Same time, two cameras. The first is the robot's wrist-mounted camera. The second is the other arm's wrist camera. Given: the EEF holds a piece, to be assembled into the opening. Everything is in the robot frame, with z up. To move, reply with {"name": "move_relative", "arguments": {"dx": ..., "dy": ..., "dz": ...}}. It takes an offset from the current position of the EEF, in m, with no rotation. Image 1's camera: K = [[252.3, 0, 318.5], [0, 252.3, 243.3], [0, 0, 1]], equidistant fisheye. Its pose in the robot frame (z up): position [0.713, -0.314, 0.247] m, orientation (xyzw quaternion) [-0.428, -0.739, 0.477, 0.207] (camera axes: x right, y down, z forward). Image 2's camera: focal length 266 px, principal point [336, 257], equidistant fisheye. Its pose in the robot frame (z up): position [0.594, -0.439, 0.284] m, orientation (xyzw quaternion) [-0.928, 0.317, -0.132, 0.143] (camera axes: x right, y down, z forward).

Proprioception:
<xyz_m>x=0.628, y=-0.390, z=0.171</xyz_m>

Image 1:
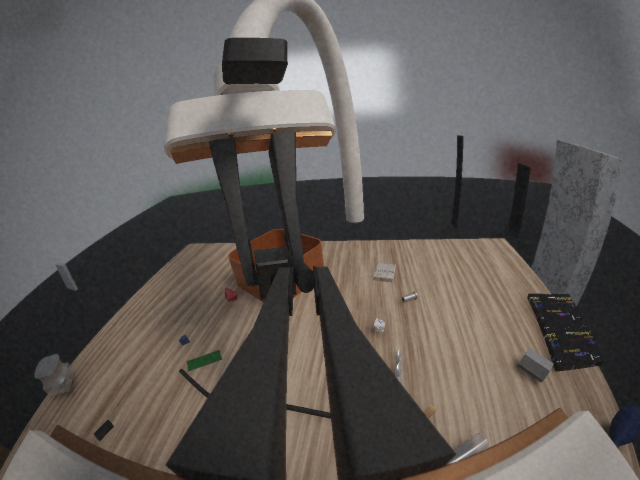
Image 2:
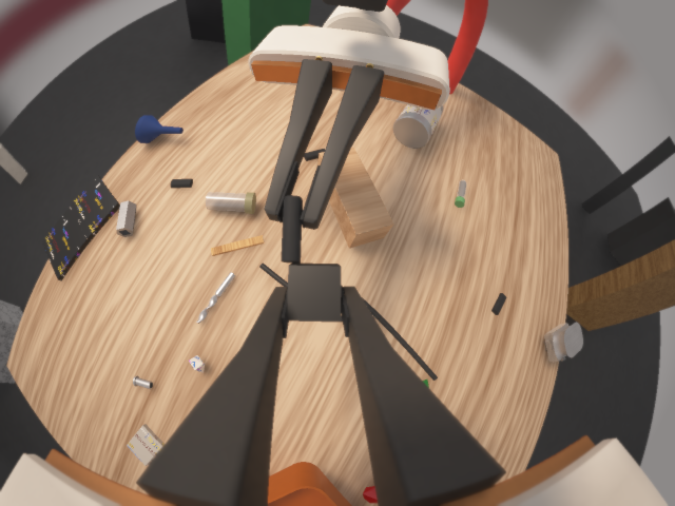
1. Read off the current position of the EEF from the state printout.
x=0.628, y=-0.390, z=0.171
